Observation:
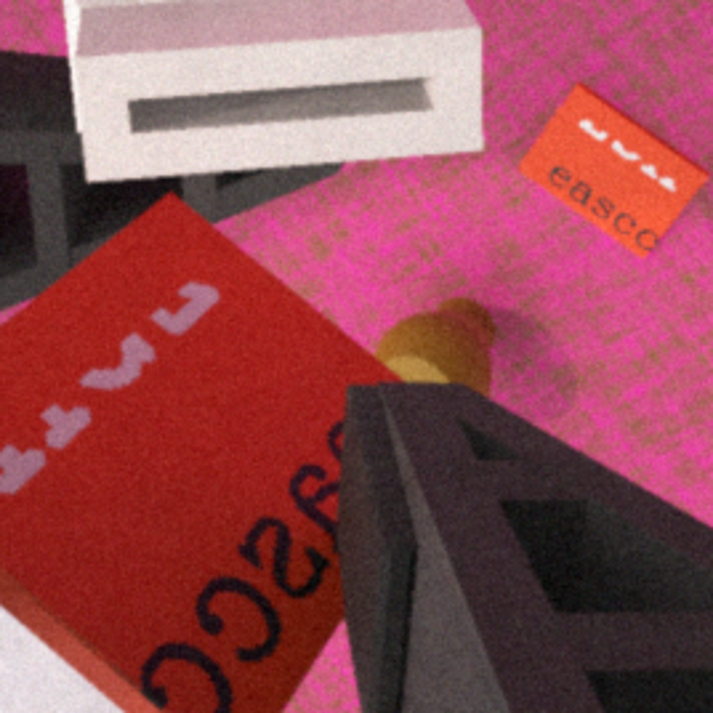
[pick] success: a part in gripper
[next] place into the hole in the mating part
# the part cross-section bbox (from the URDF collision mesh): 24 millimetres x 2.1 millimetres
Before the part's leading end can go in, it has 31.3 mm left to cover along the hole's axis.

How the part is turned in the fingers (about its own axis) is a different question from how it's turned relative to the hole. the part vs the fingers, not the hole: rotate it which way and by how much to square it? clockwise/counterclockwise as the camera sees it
counterclockwise, 27°

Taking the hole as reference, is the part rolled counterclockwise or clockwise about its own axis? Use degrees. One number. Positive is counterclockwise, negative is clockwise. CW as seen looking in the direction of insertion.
-35

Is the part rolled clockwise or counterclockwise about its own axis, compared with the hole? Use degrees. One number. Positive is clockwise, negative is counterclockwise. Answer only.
35

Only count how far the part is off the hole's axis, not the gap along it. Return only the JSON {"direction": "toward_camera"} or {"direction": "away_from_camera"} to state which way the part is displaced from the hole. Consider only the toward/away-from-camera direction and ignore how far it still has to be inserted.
{"direction": "away_from_camera"}
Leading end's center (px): (310, 318)
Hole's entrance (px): (283, 105)
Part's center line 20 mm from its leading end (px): (157, 484)
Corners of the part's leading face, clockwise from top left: (172, 190), (467, 428), (450, 449), (158, 213)
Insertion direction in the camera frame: [-0.10, -0.35, 0.93]
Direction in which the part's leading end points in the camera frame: [0.40, -0.34, 0.85]
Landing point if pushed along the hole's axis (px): (275, 141)
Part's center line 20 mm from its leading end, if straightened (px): (344, 495)
